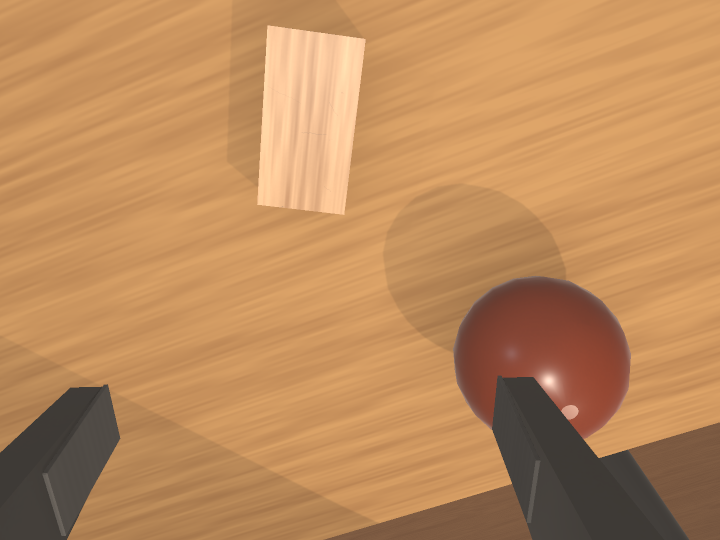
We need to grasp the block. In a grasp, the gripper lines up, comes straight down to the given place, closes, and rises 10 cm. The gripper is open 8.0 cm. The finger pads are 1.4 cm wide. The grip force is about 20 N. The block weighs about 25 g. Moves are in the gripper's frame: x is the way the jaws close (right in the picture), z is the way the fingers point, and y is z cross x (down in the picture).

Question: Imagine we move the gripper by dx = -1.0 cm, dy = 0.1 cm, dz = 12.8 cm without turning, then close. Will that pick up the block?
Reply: No

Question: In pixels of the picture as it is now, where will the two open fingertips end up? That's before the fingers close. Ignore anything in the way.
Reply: [208, 224] and [397, 220]
